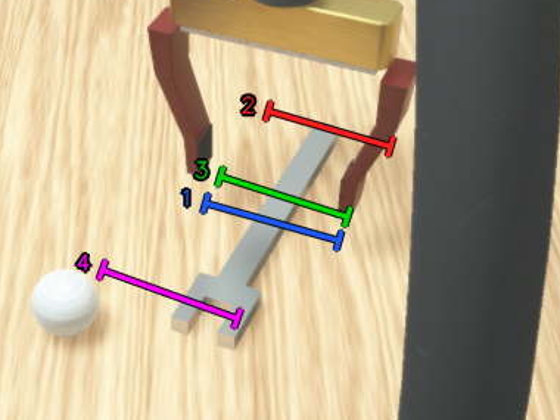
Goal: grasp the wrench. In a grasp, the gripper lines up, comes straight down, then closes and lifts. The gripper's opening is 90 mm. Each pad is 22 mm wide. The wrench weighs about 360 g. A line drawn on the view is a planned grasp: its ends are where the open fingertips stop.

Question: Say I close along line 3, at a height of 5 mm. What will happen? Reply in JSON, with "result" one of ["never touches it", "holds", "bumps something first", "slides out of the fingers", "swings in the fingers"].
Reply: {"result": "holds"}
